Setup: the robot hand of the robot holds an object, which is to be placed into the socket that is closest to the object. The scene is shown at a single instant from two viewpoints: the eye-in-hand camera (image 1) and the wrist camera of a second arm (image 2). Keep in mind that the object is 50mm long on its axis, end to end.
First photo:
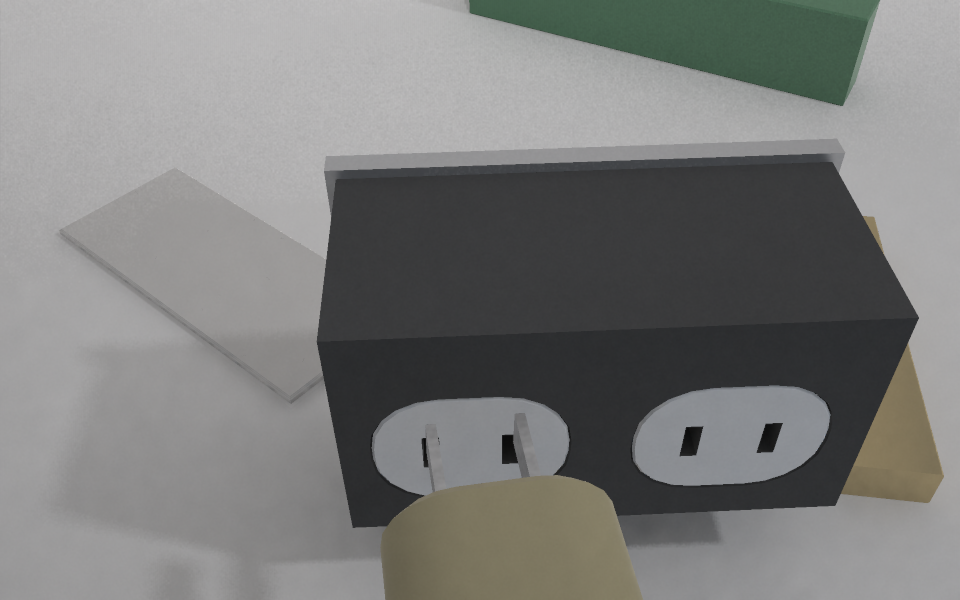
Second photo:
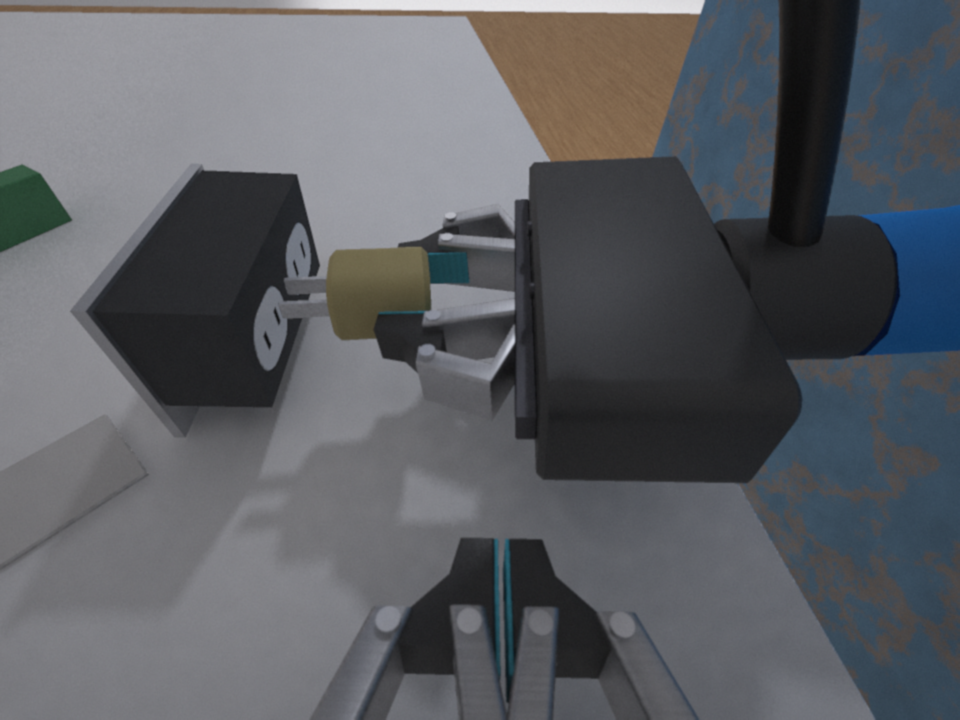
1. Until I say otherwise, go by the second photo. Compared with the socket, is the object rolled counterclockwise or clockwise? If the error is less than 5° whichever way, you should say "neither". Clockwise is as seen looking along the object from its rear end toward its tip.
neither
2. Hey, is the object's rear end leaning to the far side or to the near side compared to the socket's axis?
Far side
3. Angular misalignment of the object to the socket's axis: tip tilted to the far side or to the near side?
Near side
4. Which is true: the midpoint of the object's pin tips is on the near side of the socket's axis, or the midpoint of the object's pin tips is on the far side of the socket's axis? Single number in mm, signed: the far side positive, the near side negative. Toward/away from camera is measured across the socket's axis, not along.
-9.5
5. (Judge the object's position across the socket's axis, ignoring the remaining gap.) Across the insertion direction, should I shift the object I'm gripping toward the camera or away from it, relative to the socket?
I should shift it away from the camera.
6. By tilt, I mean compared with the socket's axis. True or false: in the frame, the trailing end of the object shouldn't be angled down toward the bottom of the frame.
False
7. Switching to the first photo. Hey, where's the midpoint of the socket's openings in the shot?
x=471, y=451
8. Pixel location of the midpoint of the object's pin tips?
x=474, y=431
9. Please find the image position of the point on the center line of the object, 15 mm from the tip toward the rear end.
x=492, y=519
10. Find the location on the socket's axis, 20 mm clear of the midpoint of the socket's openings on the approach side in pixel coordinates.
x=476, y=562
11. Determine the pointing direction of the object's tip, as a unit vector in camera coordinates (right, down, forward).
[-0.16, -0.68, 0.71]
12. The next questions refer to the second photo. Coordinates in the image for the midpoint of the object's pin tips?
x=283, y=298
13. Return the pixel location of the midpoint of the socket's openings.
x=272, y=328
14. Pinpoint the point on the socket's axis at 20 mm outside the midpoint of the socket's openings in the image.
x=327, y=329
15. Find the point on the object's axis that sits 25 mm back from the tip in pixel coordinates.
x=357, y=294
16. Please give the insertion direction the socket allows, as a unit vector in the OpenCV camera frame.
[-1.00, -0.02, -0.04]
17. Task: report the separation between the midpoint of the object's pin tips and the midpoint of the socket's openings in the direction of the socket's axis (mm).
7.5 mm
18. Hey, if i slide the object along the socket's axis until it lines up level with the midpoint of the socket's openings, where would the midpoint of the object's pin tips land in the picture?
x=260, y=297
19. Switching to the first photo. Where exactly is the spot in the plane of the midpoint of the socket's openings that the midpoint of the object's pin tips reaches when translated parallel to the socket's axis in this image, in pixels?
x=472, y=391
